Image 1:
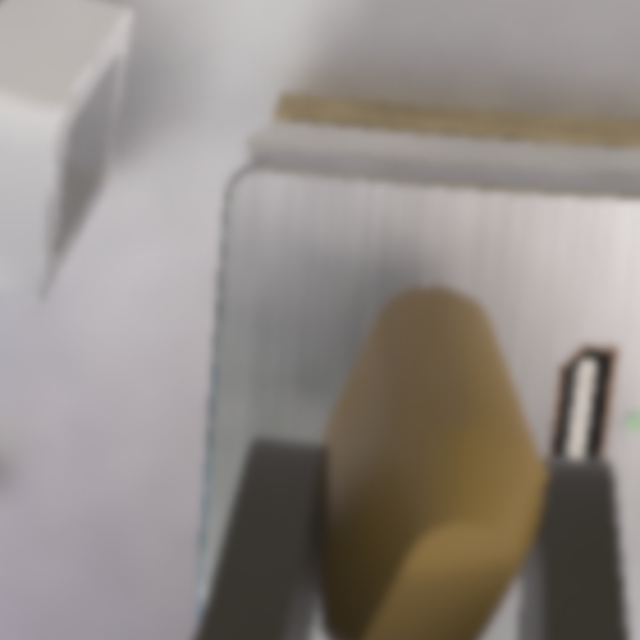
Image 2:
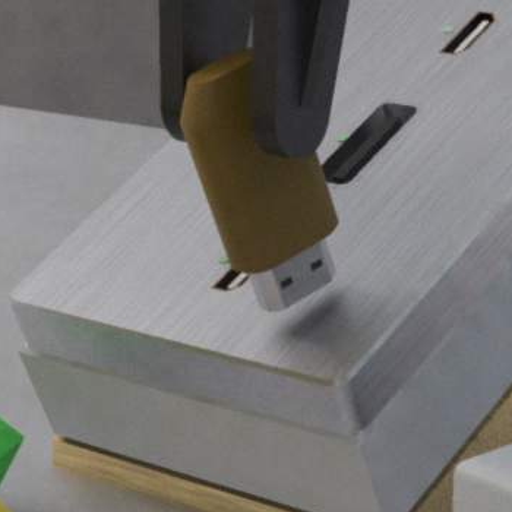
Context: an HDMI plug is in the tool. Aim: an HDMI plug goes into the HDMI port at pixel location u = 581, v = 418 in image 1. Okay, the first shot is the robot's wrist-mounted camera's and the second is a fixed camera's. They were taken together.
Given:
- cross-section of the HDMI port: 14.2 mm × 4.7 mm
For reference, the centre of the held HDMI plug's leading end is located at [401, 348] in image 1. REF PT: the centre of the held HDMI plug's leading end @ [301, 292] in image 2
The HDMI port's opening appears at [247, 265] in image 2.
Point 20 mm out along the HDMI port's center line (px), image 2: [215, 170]
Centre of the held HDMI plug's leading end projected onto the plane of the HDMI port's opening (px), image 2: [306, 306]
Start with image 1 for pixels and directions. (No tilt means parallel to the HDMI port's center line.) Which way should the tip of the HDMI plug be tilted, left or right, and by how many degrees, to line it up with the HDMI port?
Right, 5.8 degrees
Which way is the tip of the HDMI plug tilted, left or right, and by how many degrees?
Left, 5.8 degrees
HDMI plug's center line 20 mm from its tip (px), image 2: [265, 186]
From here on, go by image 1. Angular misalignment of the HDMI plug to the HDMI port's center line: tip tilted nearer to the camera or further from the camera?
Nearer
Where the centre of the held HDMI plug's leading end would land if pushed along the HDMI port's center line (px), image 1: [402, 340]
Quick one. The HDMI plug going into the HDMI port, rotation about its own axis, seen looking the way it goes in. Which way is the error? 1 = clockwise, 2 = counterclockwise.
1
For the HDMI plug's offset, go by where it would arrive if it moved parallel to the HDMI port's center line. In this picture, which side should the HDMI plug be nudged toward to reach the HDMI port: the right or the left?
It should be nudged toward the right.
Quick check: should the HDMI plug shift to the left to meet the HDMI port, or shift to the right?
It should shift to the right.
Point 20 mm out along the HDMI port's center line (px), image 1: [604, 502]
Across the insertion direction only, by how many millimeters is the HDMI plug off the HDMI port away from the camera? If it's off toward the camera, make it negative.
-9 mm
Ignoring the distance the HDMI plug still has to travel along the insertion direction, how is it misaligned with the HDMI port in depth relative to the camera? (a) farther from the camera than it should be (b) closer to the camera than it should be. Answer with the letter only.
b
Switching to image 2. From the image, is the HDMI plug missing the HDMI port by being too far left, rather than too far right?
No
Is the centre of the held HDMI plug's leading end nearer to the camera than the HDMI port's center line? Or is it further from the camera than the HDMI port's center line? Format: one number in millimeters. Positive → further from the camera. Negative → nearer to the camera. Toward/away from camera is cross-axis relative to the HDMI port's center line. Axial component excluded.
-17
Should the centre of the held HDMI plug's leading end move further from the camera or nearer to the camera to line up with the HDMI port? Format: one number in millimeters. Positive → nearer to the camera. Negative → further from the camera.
-17
